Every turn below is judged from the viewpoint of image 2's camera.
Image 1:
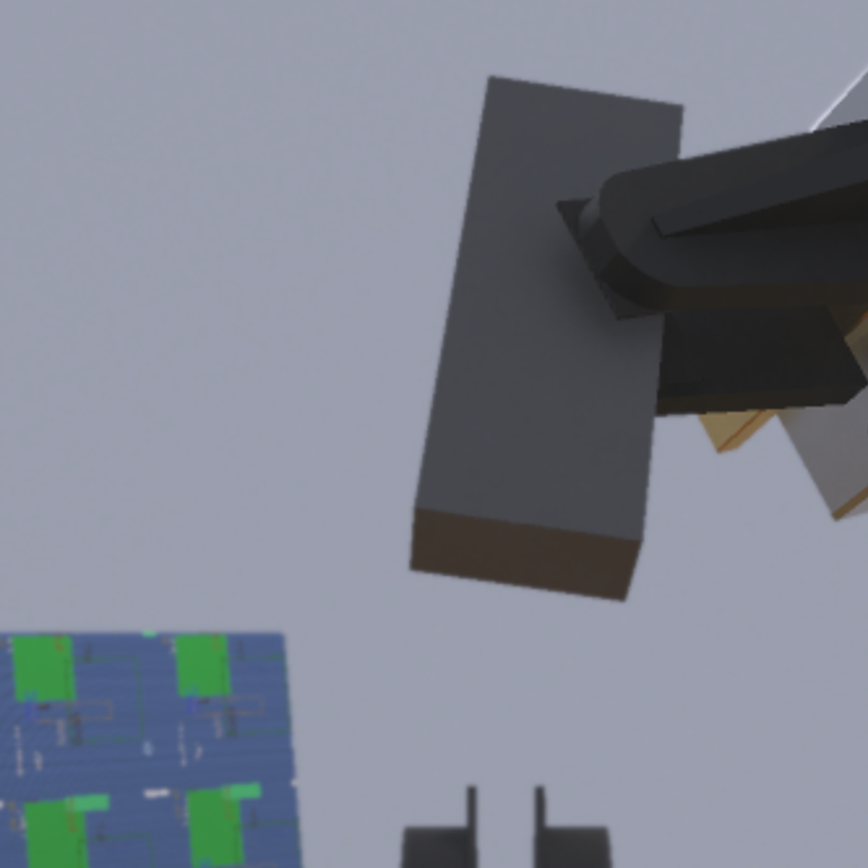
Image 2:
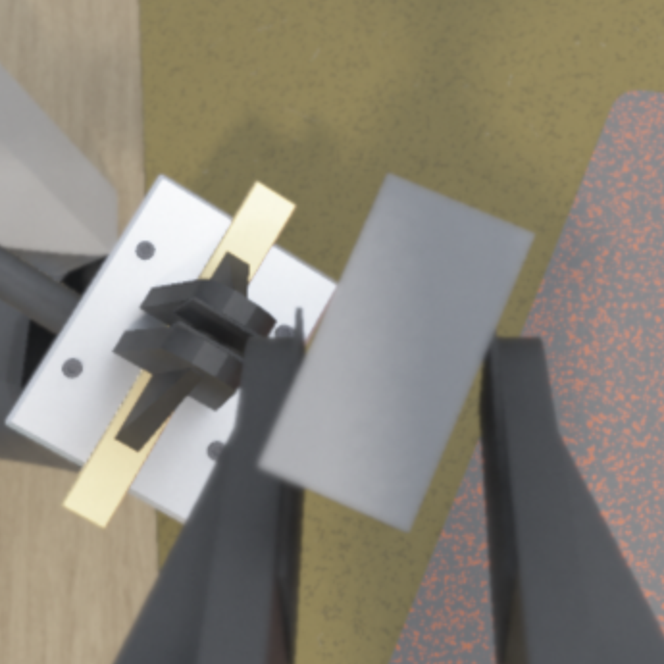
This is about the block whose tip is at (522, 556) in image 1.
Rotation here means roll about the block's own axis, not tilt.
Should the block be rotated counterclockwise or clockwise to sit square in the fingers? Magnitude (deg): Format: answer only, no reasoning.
Counterclockwise, 24°
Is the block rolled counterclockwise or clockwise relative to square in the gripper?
Clockwise
